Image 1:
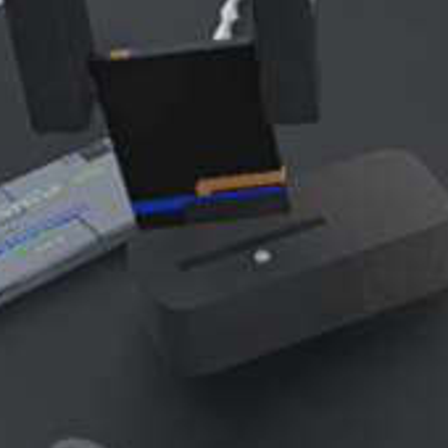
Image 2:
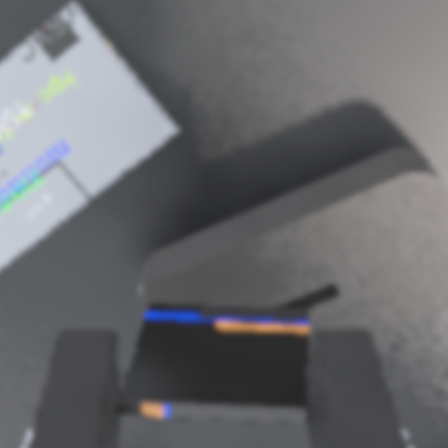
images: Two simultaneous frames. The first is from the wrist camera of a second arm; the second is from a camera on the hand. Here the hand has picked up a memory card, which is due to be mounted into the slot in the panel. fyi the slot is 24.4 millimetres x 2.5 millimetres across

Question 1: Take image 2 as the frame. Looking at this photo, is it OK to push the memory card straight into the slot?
Not yet. Swing the memory card's back end 5 degrees right, pivoting on its leading end. Roll it 25 degrees counterclockwise, as seen from its back end. Move the memory card 5.3 mm right and 3.1 mm away from the camera. Then push it straight in.
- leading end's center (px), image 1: (215, 219)
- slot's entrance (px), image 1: (252, 243)
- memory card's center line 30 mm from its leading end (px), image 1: (172, 59)
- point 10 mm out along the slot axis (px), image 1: (245, 192)
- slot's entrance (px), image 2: (264, 319)
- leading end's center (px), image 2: (228, 311)
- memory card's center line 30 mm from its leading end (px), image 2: (211, 405)
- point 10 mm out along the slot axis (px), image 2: (267, 346)
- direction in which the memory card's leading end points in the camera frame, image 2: [0.10, -0.40, 0.91]
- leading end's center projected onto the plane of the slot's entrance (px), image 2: (228, 303)
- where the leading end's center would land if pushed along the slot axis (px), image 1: (217, 234)
